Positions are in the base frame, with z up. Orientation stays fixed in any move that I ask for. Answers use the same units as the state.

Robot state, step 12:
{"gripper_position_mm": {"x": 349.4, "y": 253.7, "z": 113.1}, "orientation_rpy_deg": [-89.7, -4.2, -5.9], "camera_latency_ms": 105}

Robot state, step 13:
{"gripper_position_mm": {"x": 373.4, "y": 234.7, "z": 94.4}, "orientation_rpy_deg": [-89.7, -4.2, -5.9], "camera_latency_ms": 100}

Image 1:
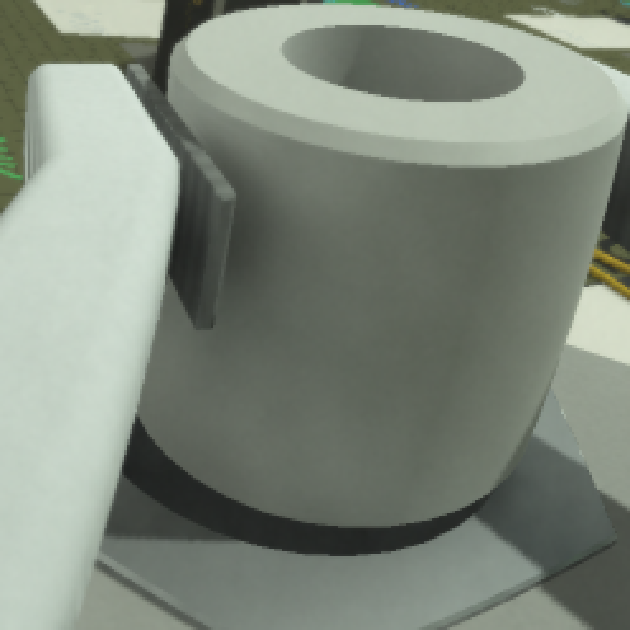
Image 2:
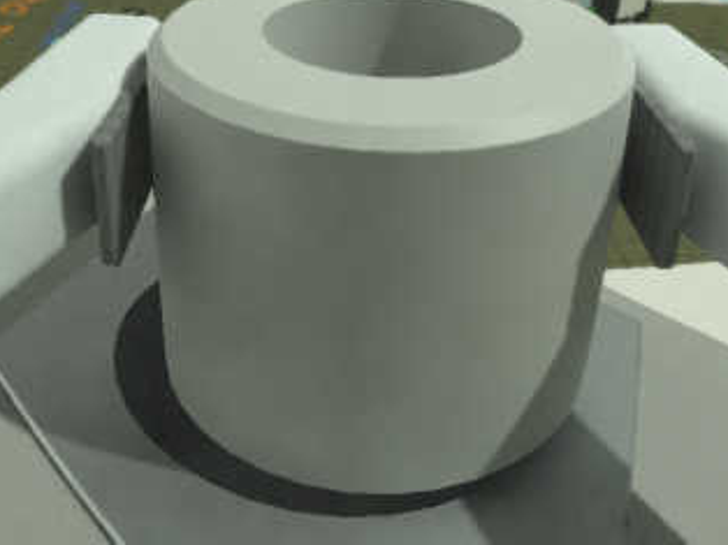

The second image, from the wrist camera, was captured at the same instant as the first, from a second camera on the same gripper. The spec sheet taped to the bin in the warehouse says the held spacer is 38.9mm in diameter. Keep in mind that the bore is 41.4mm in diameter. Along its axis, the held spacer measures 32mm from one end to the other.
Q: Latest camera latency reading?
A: 100 ms

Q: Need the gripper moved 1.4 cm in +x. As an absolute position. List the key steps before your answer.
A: Now at {"x": 373.4, "y": 234.7, "z": 94.4}
Move by {"x": 14.0, "y": 0.0, "z": 0.0}
x: 373.4 + 14.0 = 387.4
y: 234.7 + 0.0 = 234.7
z: 94.4 + 0.0 = 94.4
Answer: {"x": 387.4, "y": 234.7, "z": 94.4}

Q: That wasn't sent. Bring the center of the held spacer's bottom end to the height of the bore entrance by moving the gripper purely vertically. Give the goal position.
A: {"x": 373.4, "y": 234.7, "z": 92.8}
